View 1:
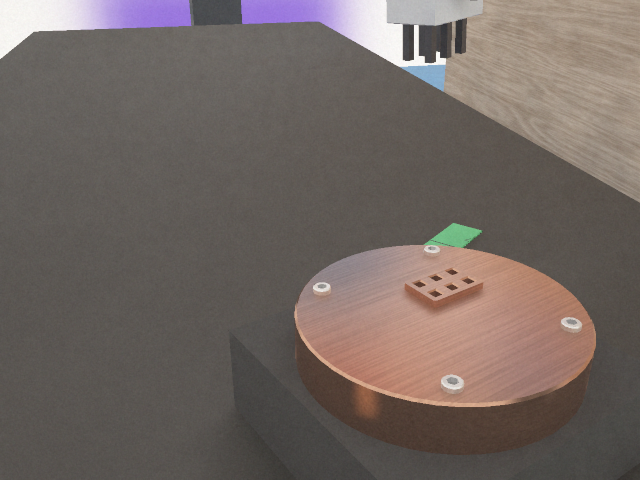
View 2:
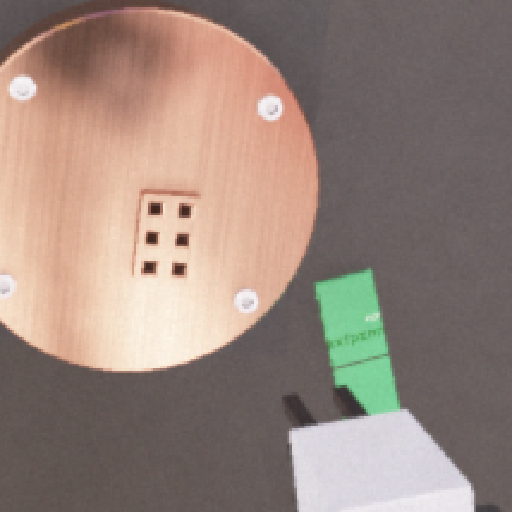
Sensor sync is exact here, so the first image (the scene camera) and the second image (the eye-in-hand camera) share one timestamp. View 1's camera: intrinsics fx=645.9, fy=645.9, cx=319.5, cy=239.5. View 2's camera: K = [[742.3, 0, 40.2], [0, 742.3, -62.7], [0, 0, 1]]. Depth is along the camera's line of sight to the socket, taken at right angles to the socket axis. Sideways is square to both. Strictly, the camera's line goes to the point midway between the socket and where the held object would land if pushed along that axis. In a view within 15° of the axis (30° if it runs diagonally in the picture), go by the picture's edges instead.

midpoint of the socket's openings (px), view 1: (444, 281)
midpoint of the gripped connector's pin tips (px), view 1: (434, 56)
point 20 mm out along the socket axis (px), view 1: (448, 231)
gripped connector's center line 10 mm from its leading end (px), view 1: (435, 22)
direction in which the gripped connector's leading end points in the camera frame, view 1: [0.06, 0.90, 0.44]
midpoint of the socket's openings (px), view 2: (168, 240)
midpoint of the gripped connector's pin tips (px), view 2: (320, 446)
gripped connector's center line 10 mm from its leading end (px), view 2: (352, 497)
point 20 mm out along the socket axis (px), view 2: (187, 282)
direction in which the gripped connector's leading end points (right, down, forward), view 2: [-0.08, -0.04, 1.00]
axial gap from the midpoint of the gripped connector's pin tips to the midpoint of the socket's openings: 78.7 mm
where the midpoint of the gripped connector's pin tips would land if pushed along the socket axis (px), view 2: (191, 215)
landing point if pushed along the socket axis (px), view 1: (419, 281)

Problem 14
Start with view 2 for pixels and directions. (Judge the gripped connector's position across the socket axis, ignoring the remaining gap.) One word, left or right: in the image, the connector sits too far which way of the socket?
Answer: right

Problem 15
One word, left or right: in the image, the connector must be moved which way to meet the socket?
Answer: left

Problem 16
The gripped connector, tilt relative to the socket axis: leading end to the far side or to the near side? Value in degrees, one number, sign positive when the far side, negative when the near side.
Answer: 2

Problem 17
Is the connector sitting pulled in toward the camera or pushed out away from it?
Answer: Pulled in toward the camera, 3.2 mm.

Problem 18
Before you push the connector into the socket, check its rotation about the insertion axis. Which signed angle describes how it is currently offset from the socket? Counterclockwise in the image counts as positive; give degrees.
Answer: +12°

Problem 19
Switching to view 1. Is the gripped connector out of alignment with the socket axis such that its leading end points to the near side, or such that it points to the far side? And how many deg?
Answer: 1° to the far side
